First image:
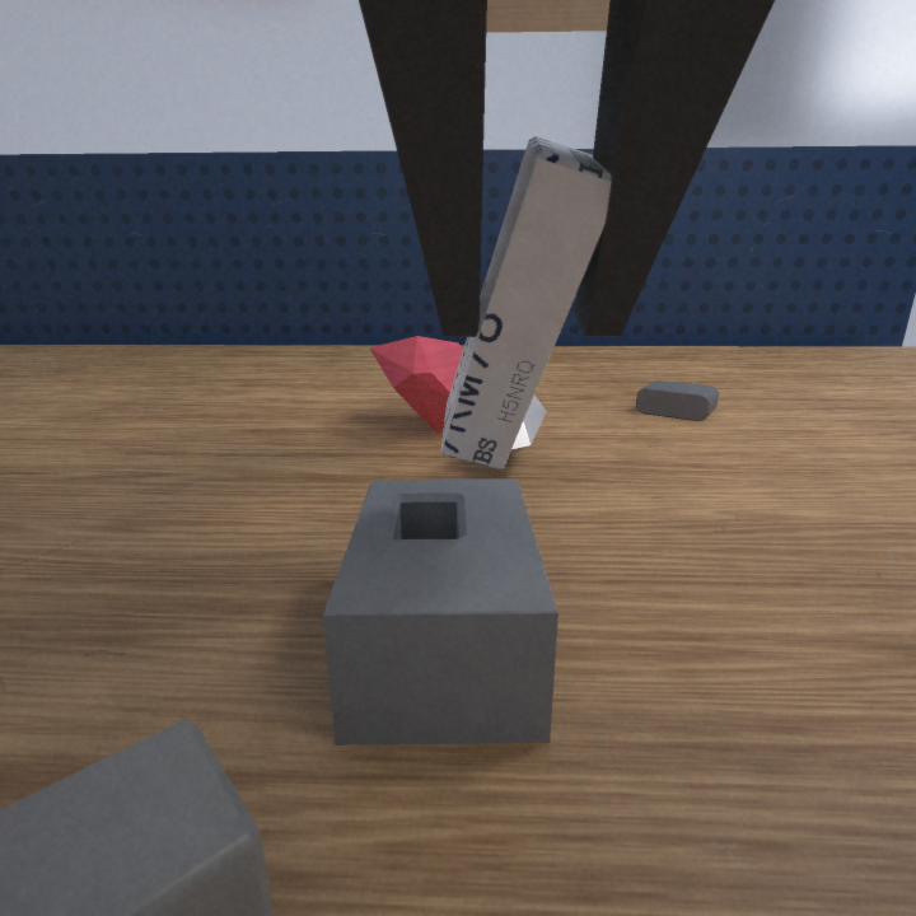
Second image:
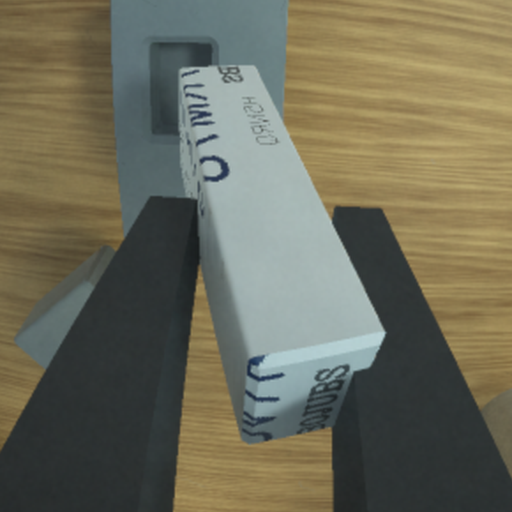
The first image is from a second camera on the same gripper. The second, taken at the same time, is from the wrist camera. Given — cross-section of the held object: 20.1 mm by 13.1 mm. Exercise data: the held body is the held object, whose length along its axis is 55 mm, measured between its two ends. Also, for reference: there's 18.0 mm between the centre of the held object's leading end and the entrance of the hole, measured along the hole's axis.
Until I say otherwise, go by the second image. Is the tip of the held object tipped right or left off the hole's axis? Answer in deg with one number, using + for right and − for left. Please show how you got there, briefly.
Tip at x=215, y=114
50 mm back along its center line: x=293, y=359
If it were straight, that would be at x=149, y=262
The difference has a component of 130.3 px right
At about 10.24 px/mm, that's 130.3 / 10.24 = 12.7 mm
Its rear end leans asin(12.7 / 50) = 15° that way, so its tip points left
Answer: -15
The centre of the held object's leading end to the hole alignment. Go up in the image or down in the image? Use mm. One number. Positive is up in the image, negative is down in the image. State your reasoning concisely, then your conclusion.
Tip at x=215, y=114, hole at x=179, y=91
Gap along the axis ≈ 18.0 mm
Pushed straight in, it lands at x=225, y=92
Its miss has a component of 2.4 px down in the image
Scale that way ≈ 4.55 px/mm
Offset = 2.4 / 4.55 = 0.5 mm
Answer: 0.5
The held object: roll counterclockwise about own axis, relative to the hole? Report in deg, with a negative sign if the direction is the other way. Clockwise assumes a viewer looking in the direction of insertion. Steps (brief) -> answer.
Across its tip, its midline runs from x=183, y=116 to x=246, y=112
Matched to the hole, that would run from x=183, y=117 to x=246, y=111
So it's rolled about 1° clockwise
Answer: -1
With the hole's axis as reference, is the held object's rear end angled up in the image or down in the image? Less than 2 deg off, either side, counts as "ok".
down
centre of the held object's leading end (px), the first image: x=472, y=436
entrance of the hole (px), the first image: x=427, y=514
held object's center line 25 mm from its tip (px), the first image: x=510, y=330
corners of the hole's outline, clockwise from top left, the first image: x=399, y=496, x=457, y=495, x=458, y=535, x=391, y=536
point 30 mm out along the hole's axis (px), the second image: x=144, y=132
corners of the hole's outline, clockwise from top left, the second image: x=147, y=43, x=211, y=43, x=210, y=138, x=149, y=137
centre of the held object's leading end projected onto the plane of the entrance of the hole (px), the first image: x=472, y=514
